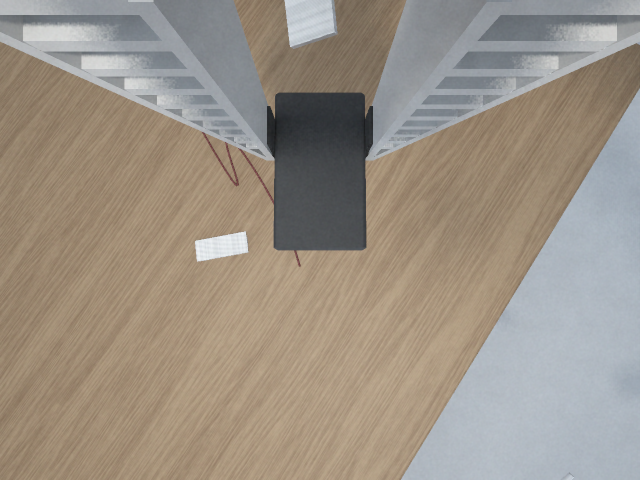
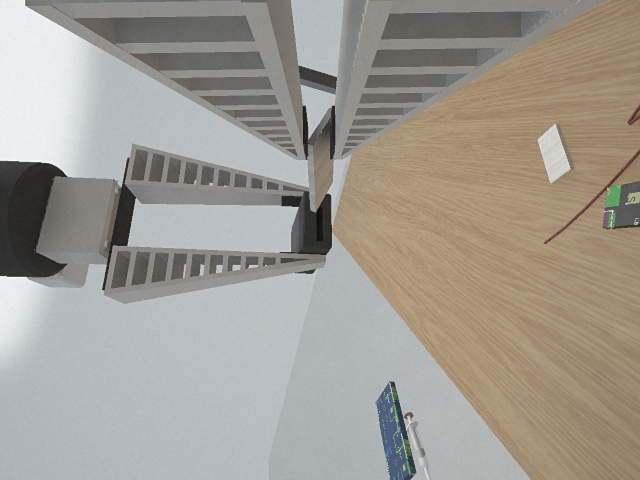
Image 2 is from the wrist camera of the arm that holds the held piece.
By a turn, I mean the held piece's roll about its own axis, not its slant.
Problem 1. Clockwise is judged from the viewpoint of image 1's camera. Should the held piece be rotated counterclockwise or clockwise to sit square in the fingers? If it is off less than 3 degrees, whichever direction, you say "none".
Clockwise
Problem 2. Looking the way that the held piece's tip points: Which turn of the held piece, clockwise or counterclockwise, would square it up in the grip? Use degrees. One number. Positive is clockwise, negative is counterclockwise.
-27.0
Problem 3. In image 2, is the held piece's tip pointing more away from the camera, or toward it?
Away
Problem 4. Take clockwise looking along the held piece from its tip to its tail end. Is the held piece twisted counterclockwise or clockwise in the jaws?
Counterclockwise
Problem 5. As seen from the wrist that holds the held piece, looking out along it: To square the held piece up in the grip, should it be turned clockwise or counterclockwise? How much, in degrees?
27.0 degrees counterclockwise
